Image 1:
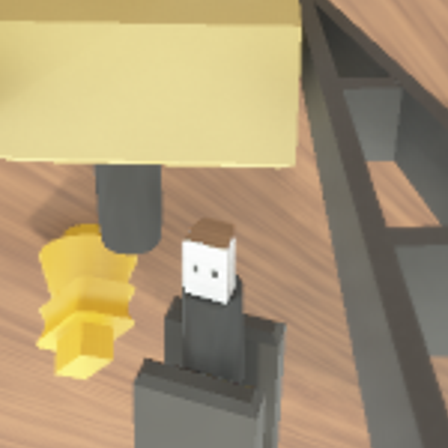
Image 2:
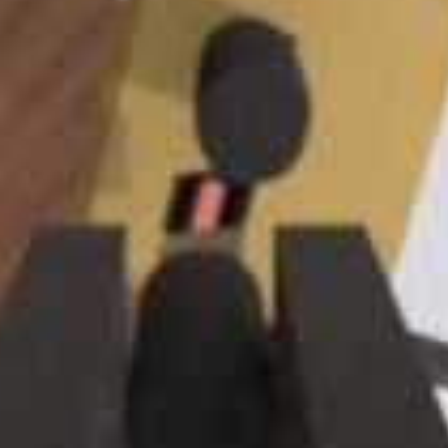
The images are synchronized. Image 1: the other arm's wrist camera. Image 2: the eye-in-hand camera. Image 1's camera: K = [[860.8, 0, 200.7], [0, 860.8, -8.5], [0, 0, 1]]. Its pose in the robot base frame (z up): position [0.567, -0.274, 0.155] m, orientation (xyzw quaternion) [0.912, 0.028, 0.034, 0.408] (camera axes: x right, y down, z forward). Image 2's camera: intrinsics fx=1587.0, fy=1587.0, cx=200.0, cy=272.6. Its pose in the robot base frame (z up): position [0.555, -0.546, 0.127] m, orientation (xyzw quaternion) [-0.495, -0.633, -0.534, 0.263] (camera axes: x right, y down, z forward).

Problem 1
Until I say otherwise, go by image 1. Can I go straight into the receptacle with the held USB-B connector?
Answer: Not yet. Turn the held USB-B connector 18° clockwise, as seen from its rear end. Move the held USB-B connector 1.8 mm right and 1.0 mm closer to the camera. Then guide it straight in.
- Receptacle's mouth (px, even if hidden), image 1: (222, 92)
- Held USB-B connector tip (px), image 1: (212, 232)
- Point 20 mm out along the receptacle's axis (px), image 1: (222, 193)
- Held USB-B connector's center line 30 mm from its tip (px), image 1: (213, 356)
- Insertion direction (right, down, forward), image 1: [-0.01, -0.90, -0.43]
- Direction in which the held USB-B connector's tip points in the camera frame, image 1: [-0.01, -0.90, -0.43]
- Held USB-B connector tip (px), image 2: (202, 271)
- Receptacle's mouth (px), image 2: (207, 212)
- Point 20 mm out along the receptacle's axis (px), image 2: (207, 264)
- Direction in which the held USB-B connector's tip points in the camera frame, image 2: [0.00, -0.28, 0.96]
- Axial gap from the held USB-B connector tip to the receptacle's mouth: 29.3 mm
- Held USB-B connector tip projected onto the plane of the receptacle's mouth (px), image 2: (203, 194)
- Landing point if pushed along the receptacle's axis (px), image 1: (211, 89)

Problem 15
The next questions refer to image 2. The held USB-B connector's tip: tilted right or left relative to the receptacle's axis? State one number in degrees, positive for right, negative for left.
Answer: 0

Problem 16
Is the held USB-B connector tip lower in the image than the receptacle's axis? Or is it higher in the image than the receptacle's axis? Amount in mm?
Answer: Higher, 2.0 mm

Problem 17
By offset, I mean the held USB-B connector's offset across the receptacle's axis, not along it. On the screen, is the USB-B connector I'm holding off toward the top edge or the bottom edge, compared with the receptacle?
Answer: top
